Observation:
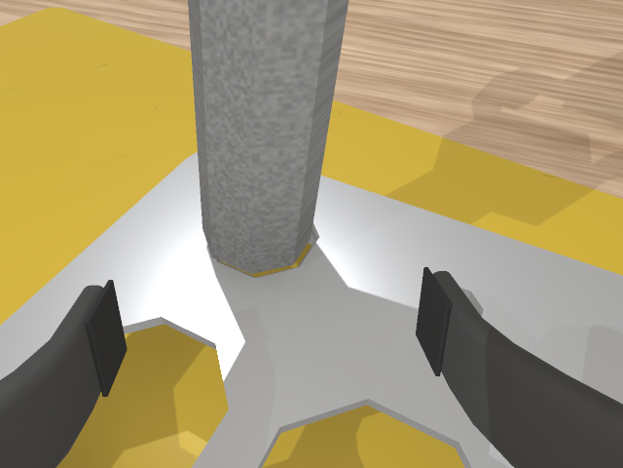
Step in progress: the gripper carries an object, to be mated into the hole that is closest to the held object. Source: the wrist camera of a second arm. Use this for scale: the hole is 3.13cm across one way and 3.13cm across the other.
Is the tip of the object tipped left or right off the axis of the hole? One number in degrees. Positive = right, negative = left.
-7

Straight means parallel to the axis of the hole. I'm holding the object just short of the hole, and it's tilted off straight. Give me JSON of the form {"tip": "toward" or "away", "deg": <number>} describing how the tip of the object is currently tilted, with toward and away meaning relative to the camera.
{"tip": "toward", "deg": 3}

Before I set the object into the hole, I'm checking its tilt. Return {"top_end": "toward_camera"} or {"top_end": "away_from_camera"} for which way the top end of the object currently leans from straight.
{"top_end": "away_from_camera"}

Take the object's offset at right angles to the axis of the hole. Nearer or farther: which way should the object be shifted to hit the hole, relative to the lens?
Farther
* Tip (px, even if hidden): (256, 236)
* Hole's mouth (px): (264, 233)
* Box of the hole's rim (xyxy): [213, 198, 314, 273]
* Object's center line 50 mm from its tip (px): (264, 85)
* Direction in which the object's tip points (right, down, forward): [-0.12, 0.72, 0.69]
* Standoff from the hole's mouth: 2 mm
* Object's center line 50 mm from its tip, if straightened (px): (237, 90)
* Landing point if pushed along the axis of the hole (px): (257, 240)
